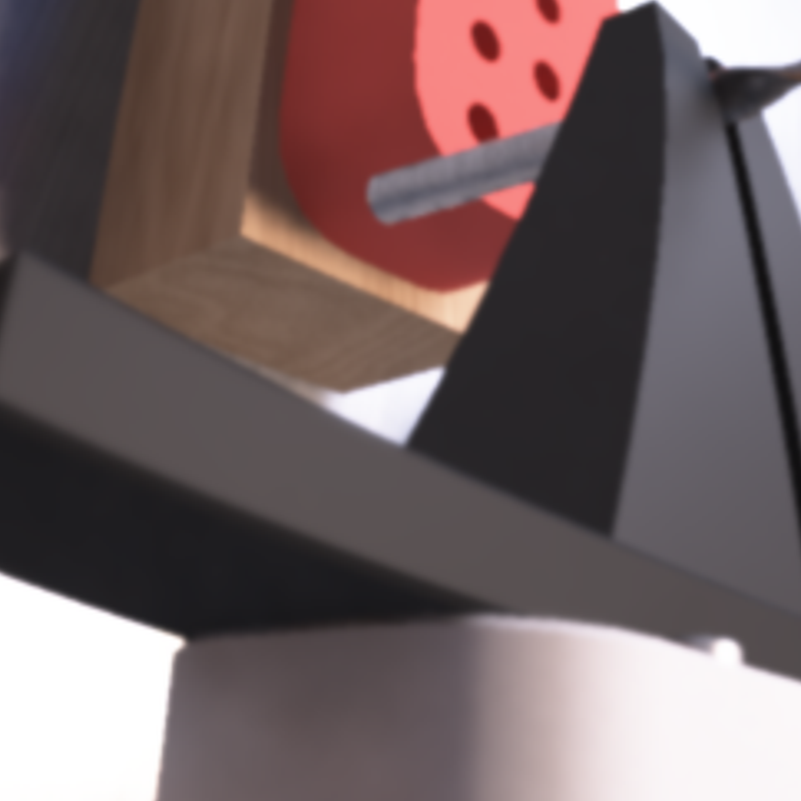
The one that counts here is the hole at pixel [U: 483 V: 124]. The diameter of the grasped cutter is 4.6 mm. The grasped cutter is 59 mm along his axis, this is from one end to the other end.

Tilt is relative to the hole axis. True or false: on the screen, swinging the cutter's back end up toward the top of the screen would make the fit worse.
False
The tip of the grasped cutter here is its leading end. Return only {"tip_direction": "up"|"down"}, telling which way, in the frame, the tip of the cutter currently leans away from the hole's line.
{"tip_direction": "up"}
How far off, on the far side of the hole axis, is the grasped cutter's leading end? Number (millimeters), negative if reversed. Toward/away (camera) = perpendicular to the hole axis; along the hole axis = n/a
-22
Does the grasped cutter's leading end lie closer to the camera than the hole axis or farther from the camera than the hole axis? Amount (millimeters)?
22 mm closer
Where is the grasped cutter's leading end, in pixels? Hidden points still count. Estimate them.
[380, 200]
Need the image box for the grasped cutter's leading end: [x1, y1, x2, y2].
[367, 180, 393, 219]
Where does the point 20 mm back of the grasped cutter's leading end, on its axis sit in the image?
[563, 145]
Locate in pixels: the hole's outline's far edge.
[496, 119]
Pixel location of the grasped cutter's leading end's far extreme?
[391, 195]
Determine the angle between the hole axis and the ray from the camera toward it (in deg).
54
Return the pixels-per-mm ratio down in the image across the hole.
9.5
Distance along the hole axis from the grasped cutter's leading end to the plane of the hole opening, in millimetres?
2 mm
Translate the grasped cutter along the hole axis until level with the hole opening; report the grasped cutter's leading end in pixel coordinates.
[363, 206]
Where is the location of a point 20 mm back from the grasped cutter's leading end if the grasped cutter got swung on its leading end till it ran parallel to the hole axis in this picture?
[550, 133]
